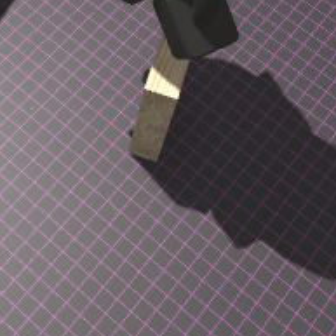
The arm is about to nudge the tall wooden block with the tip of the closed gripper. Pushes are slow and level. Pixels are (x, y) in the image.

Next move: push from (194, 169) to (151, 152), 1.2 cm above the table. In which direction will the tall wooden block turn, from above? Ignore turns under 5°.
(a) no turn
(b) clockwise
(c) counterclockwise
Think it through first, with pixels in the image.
In the image, it goes mostly left.
The center of mass is at (159, 99). Projected to the push's height, it's at (153, 122).
The push's line passes below the center of mass.
Pushing left, below the center of mass, turns it clockwise.
Answer: b
